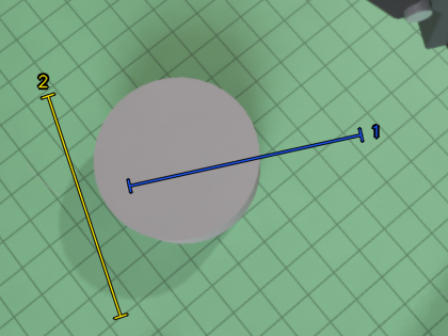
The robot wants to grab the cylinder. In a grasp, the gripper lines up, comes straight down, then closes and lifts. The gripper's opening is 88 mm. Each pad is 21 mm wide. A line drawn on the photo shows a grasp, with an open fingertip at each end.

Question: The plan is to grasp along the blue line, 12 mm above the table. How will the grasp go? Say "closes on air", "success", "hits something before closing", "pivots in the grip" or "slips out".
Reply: hits something before closing
